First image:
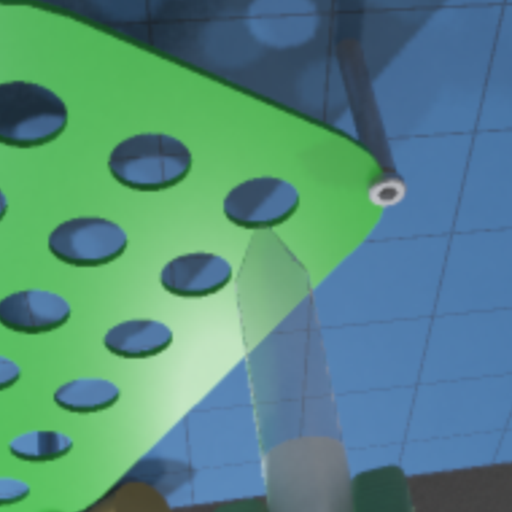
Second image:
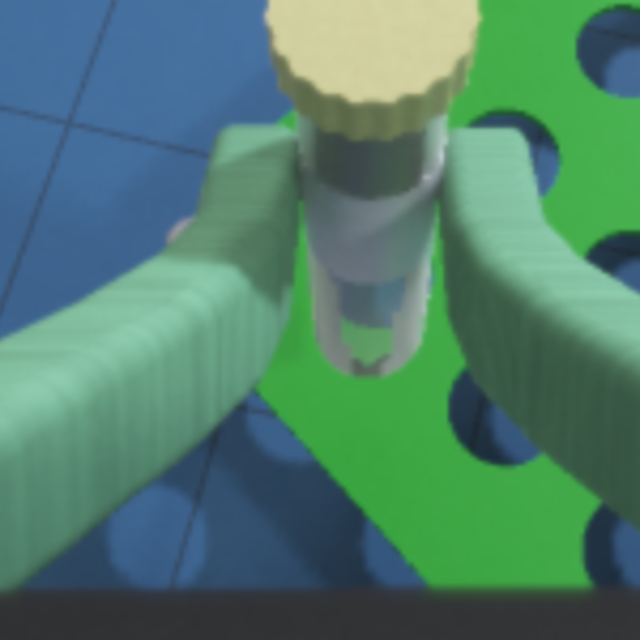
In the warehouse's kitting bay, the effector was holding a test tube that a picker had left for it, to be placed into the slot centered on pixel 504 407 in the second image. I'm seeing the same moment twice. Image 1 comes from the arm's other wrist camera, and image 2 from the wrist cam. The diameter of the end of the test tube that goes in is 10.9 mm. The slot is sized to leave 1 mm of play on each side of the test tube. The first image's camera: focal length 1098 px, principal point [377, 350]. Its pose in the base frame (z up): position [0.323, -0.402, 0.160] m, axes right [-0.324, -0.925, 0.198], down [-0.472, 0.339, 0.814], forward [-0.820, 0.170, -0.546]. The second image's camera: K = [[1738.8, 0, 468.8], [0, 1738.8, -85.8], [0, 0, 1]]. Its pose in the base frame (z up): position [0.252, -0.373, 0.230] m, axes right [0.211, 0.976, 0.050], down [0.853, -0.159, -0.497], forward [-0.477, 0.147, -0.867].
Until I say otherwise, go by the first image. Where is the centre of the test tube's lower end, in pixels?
[262, 231]

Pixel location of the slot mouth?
[150, 163]

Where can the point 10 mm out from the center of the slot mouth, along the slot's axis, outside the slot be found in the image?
[156, 210]

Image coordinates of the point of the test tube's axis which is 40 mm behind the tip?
[305, 465]

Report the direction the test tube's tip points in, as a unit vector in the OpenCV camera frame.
[-0.19, -0.82, 0.55]

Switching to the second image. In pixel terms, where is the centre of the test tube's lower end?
[368, 350]

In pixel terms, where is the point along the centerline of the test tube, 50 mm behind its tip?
[370, 171]

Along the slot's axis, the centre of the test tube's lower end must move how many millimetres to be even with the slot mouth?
18 mm

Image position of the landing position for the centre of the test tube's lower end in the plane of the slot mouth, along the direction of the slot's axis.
[368, 395]

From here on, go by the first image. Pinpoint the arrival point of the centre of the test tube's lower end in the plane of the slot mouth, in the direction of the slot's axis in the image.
[246, 145]

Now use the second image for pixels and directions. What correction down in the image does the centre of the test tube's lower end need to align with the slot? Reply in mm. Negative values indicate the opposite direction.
+1

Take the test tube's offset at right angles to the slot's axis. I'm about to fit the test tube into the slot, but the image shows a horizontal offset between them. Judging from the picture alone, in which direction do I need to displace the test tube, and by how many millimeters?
Right, 15 mm.
